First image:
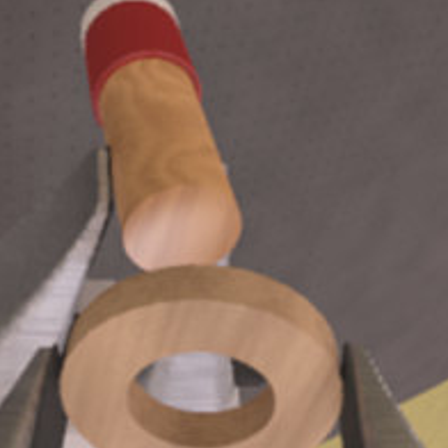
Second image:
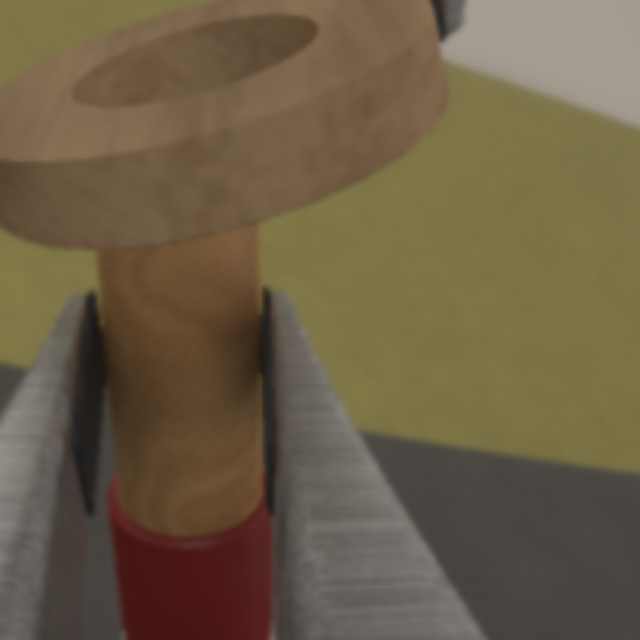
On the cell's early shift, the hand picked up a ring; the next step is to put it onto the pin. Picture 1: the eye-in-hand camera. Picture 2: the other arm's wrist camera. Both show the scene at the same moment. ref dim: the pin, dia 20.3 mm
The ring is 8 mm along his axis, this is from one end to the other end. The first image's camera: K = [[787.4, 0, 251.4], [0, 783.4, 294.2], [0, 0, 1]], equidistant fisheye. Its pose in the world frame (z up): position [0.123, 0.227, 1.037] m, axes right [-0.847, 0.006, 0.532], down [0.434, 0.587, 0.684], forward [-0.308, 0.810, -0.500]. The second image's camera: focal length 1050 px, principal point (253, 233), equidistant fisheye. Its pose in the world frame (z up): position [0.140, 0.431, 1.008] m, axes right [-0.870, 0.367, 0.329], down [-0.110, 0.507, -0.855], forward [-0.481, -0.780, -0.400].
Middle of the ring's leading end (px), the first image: (202, 366)
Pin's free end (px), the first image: (182, 232)
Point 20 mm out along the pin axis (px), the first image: (206, 317)
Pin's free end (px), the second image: (176, 204)
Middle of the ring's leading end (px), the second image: (215, 135)
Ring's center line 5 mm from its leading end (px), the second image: (202, 89)
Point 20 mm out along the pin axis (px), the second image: (170, 42)
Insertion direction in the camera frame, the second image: [0.01, 0.91, 0.42]
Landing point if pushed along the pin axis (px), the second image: (218, 268)
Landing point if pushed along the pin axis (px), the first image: (186, 305)
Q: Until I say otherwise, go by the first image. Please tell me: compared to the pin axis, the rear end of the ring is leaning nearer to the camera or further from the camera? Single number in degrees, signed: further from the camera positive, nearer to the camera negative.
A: -6
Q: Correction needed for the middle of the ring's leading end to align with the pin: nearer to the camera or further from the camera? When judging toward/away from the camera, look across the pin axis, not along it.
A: Nearer
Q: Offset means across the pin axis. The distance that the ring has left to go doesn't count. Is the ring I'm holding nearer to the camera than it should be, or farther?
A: It's farther than it should be.
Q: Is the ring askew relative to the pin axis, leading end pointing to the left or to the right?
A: Right
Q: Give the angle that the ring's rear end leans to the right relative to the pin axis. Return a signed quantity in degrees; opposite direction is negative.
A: -12
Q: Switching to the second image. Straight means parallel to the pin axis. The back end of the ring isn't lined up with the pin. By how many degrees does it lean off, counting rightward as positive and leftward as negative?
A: -14°
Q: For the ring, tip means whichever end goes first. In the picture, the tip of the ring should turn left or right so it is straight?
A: left
